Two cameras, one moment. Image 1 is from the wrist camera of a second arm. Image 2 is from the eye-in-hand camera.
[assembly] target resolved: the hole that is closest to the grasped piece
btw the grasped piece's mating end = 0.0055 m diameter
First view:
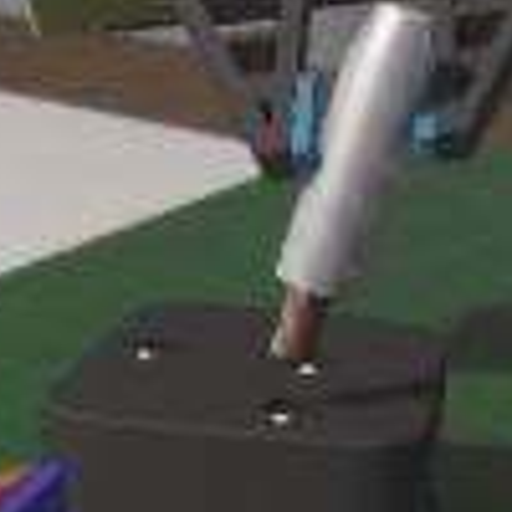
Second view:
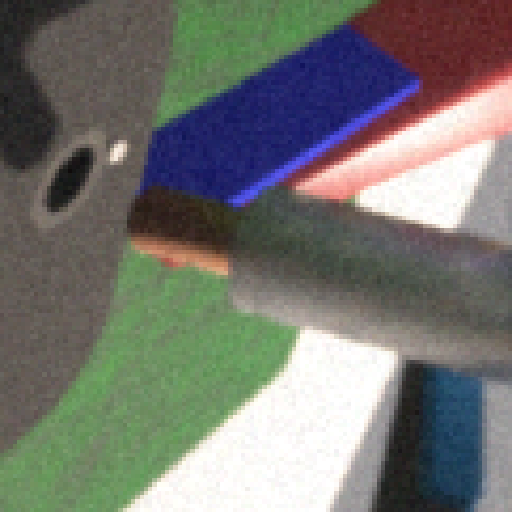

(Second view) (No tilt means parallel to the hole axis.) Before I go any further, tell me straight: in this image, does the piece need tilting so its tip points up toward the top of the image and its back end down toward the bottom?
Yes

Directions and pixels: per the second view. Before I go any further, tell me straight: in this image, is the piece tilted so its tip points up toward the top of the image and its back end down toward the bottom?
No

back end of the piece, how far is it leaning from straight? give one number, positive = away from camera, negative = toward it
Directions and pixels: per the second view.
-8°
